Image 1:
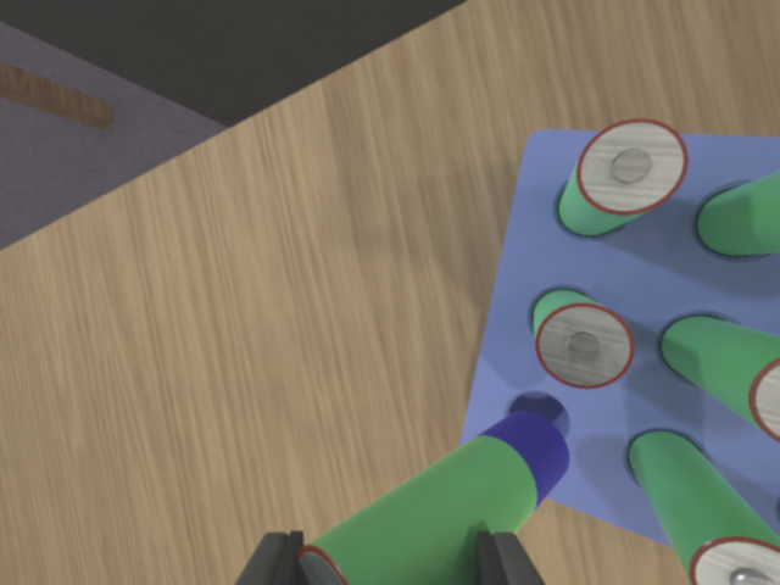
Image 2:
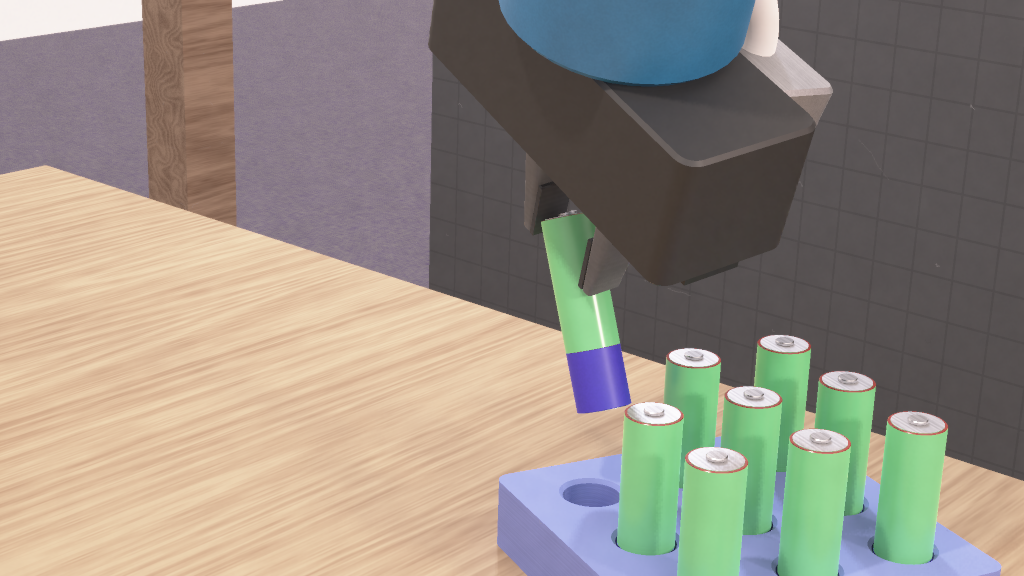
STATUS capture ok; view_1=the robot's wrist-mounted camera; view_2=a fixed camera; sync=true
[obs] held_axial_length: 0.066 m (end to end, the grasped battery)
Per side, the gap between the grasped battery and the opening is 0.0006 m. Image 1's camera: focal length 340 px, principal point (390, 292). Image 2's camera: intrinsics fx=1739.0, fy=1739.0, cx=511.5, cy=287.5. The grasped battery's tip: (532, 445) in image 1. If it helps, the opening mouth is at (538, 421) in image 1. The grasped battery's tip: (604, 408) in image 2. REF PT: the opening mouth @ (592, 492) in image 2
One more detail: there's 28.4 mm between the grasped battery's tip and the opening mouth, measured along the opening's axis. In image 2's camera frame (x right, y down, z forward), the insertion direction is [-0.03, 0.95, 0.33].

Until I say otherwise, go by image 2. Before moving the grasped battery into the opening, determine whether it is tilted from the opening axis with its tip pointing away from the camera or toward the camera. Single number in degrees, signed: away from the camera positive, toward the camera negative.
-18

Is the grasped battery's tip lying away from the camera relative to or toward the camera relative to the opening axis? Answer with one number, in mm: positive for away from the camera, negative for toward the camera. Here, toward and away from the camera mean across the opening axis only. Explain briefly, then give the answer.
Image 2: tip at (604, 408), opening at (592, 492)
Image 1: tip at (532, 445), opening at (538, 421)
Let g be the gap along the axis, d the offset away from image 2's camera, and s the offset to the right in image 2
s ≈ 2.7 mm
In image 2 it looks 27.6 mm out along the axis: 0.9 g + 0.43 d = 27.6
In image 1 it looks 6.2 mm out along the axis: 0.39 g - 0.64 d - 0.66 s = 6.2
Solving: g = 28.4 mm, d = 4.8 mm
Final answer: 4.8

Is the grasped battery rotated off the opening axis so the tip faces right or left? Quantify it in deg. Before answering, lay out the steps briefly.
Tip at (604, 408)
50 mm back along its center line: (576, 260)
If it were straight, that would be at (611, 265)
The difference has a component of 36.4 px left
At about 3.07 px/mm, that's 36.4 / 3.07 = 11.9 mm
Its back end leans asin(11.9 / 50) = 14° that way, so its tip points right
Final answer: right, 14°
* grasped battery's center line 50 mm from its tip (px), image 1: (404, 556)
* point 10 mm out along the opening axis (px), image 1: (538, 434)
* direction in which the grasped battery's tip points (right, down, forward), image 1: [0.71, -0.04, 0.71]
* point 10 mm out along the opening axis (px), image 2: (593, 464)
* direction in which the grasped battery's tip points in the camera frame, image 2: [0.19, 0.98, 0.00]
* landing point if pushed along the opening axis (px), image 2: (600, 486)
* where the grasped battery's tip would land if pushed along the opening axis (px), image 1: (532, 405)

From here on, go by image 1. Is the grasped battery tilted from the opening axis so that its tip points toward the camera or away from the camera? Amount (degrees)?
away, 2°
